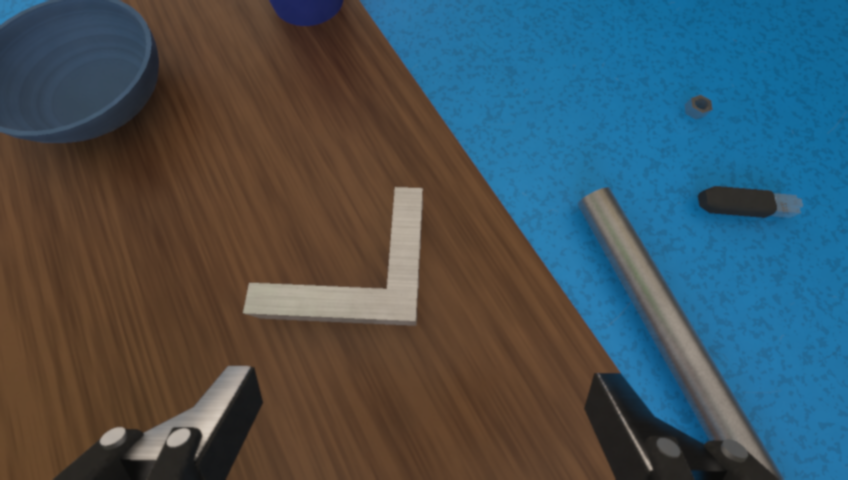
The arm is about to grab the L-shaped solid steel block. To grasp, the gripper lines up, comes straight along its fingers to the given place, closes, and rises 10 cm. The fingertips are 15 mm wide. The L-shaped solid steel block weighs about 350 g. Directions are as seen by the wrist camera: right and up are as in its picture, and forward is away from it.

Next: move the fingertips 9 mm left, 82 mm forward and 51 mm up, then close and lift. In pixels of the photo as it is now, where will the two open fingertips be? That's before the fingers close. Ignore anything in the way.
(311, 225) and (501, 228)

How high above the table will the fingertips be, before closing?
25 mm

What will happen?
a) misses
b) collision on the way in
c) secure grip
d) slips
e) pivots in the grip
d

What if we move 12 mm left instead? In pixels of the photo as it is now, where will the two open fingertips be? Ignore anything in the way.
(220, 384) and (549, 391)

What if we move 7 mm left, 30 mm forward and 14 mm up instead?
(275, 318) and (534, 323)

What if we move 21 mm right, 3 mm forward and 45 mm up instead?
(329, 235) and (651, 240)

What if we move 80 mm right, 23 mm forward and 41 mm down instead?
(507, 470) and (780, 476)

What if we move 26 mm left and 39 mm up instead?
(172, 255) and (500, 260)

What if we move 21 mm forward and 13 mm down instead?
(285, 396) and (561, 402)
